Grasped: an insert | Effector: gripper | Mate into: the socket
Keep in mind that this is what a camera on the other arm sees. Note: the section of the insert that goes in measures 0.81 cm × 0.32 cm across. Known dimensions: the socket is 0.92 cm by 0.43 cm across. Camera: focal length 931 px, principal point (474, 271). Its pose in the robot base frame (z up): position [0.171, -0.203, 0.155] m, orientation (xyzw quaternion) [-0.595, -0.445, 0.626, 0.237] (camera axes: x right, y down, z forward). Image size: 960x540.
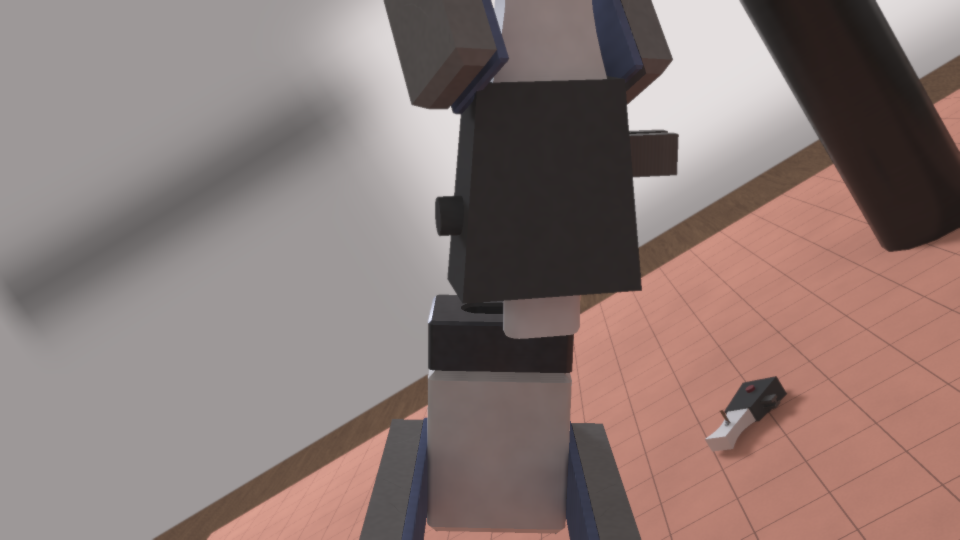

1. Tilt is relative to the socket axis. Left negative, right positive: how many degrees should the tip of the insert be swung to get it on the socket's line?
-1.9°

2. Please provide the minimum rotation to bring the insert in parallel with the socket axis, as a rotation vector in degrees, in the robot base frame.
[-2, -1, 1]

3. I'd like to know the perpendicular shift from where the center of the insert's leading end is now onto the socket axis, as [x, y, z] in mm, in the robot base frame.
[-18.6, -5.9, 4.0]

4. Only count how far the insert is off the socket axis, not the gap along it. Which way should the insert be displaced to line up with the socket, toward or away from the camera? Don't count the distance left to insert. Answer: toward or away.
away

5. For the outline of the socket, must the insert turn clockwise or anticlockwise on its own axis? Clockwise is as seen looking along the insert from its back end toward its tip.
clockwise

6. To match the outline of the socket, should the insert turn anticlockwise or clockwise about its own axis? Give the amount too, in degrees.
clockwise, 11.7°

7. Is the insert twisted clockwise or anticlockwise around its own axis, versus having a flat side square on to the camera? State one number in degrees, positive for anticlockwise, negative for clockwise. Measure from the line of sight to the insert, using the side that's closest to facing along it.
+14.9

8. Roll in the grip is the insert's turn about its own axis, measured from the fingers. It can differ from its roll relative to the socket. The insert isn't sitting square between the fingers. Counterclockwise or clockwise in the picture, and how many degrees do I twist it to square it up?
Counterclockwise, 20.3°
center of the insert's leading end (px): (541, 332)
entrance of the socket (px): (500, 308)
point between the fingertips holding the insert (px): (549, 91)
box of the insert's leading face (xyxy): [505, 326, 577, 338]
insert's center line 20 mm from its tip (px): (542, 140)
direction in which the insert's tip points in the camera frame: [0.02, 0.97, 0.26]
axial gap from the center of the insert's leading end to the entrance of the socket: 3 mm
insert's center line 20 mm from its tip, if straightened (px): (548, 140)
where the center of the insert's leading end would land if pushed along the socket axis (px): (540, 360)
